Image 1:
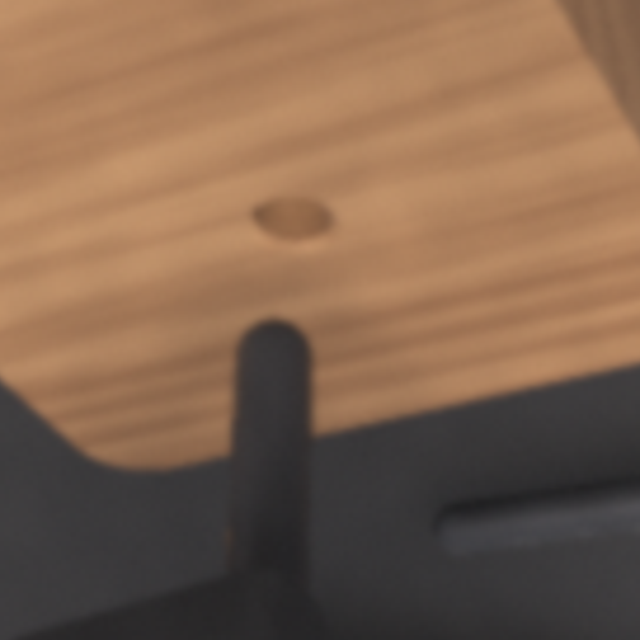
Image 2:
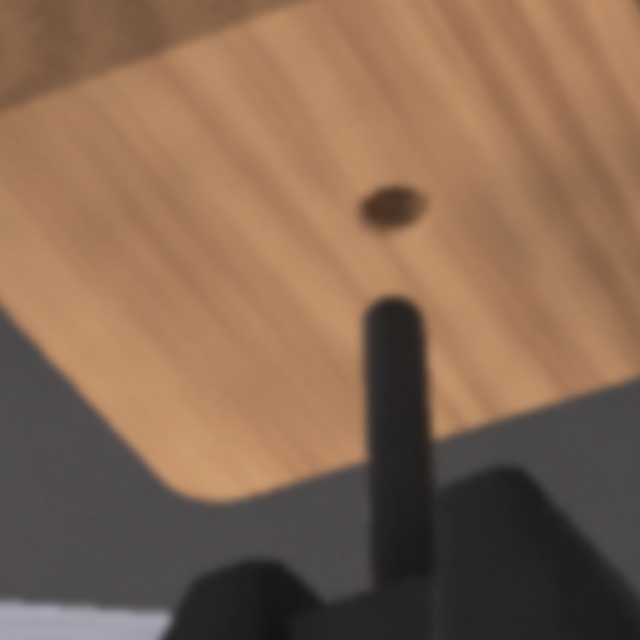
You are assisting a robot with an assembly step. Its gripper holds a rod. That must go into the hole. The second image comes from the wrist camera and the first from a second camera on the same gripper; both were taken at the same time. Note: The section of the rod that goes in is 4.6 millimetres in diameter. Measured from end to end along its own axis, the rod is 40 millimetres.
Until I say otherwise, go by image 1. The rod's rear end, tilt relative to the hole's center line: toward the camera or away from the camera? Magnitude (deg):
0 degrees
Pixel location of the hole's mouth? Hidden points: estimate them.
(293, 225)
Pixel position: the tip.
(274, 324)
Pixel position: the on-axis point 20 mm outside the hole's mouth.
(282, 520)
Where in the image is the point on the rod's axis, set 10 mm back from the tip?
(270, 476)
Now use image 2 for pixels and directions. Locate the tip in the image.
(392, 302)
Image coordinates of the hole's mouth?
(395, 212)
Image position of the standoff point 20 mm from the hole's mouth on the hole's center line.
(406, 443)
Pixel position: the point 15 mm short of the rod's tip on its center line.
(401, 483)
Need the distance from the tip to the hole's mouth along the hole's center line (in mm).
8
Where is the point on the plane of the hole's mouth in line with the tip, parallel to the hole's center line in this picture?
(388, 220)
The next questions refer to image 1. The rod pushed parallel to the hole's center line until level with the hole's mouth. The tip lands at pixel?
(278, 220)
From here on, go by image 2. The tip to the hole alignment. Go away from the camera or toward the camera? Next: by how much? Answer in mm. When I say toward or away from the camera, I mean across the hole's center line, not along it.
1 mm toward
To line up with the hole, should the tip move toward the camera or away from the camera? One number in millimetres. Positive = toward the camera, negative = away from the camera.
1
